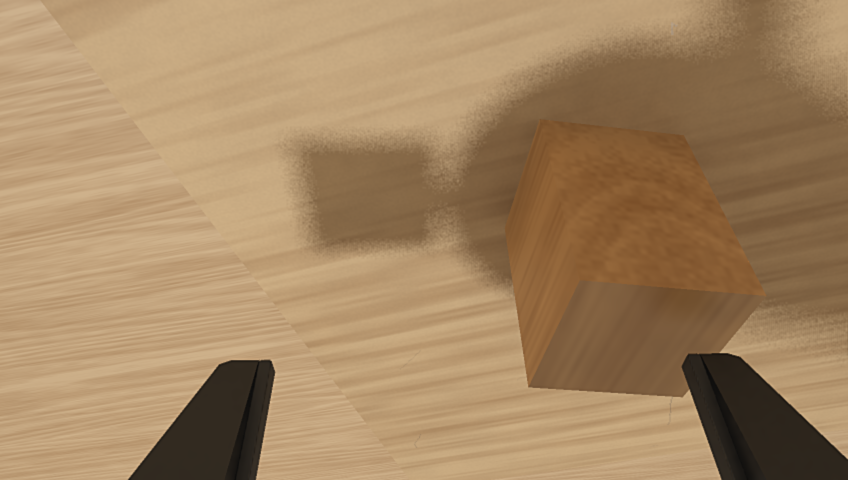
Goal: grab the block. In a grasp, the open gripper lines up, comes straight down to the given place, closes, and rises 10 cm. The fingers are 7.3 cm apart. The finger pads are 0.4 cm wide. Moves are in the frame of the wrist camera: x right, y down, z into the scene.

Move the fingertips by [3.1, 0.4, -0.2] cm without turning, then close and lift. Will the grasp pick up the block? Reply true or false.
false
